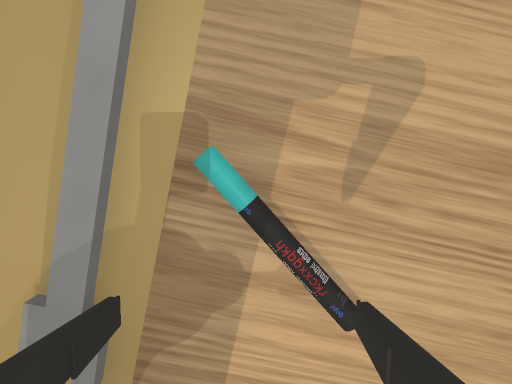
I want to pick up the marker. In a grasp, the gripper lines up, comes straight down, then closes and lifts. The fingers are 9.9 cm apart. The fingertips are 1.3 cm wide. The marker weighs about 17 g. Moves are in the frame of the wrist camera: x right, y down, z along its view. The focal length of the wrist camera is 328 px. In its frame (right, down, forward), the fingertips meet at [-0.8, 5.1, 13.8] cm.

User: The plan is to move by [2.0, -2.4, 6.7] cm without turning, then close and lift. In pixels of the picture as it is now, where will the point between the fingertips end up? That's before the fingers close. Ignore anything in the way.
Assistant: [275, 235]

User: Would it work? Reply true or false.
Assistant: true
